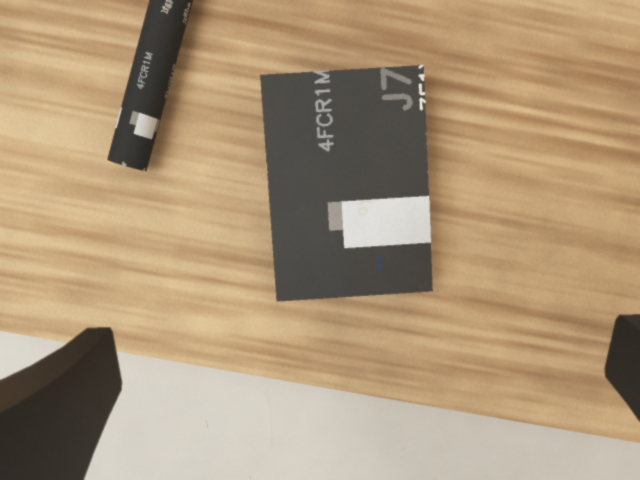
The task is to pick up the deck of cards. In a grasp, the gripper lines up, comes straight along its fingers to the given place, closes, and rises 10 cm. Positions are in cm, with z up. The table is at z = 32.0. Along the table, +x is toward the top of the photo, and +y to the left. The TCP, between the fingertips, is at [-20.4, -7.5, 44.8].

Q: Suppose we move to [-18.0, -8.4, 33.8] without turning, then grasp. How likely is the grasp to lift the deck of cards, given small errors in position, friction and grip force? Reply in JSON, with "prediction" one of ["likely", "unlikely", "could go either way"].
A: {"prediction": "could go either way"}
